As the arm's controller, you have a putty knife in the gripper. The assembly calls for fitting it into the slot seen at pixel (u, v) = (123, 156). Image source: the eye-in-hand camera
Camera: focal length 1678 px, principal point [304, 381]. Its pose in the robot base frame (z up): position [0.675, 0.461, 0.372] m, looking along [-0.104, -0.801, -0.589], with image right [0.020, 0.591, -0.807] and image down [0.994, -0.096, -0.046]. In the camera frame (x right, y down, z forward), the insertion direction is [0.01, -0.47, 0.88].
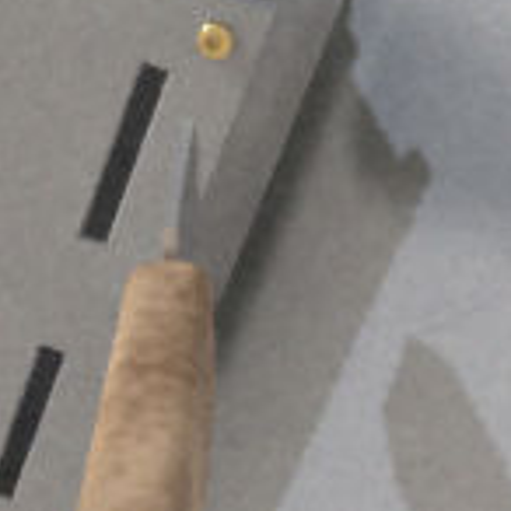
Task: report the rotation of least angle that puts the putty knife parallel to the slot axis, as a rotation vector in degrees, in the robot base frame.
[1, -1, 0]
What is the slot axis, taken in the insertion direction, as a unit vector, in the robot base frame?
[-0.56, -0.66, -0.51]
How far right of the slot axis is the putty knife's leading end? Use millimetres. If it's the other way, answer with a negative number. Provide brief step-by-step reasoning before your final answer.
Tip at [195, 186], slot at [123, 156]
Gap along the axis ≈ 9.7 mm
Pushed straight in, it lands at [201, 158]
Its miss has a component of 75.4 px right
Scale that way ≈ 8.02 px/mm
Offset = 75.4 / 8.02 = 9.4 mm
Answer: 9.4
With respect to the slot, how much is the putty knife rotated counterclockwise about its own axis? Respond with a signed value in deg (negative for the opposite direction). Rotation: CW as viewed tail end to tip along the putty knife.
22
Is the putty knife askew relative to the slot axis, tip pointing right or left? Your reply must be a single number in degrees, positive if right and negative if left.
-1
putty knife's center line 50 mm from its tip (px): [165, 384]
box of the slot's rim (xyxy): [80, 63, 169, 245]
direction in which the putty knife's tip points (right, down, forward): [0.00, -0.47, 0.88]
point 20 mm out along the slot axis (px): [105, 217]
